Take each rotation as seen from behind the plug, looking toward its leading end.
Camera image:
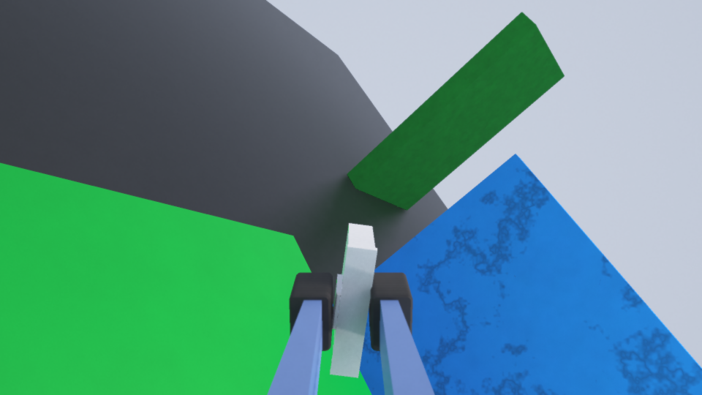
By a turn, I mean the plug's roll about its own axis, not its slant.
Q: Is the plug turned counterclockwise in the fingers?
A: No

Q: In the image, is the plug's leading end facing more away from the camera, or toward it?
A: Away
